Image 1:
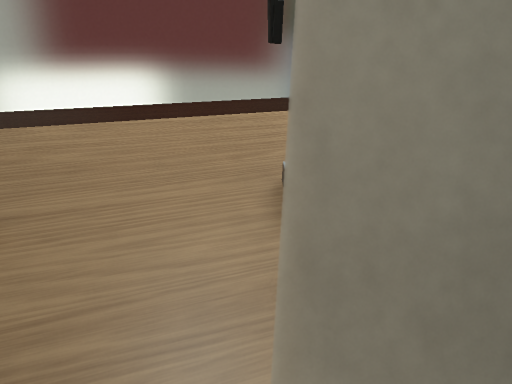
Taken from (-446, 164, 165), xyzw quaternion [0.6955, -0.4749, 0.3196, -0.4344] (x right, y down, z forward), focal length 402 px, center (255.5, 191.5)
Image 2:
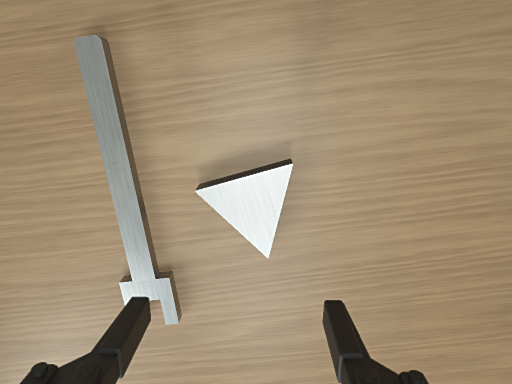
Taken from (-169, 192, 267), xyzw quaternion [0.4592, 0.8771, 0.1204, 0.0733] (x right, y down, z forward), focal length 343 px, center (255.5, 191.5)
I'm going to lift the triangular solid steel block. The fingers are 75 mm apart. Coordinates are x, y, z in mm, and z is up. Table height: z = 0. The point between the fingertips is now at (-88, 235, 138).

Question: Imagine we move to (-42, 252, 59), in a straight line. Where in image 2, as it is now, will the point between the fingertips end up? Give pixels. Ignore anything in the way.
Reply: (228, 299)

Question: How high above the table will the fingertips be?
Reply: 59 mm

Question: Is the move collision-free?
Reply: Yes.

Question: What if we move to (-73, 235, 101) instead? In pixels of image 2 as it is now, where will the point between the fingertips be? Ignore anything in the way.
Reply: (226, 287)

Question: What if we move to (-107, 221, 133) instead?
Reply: (236, 254)
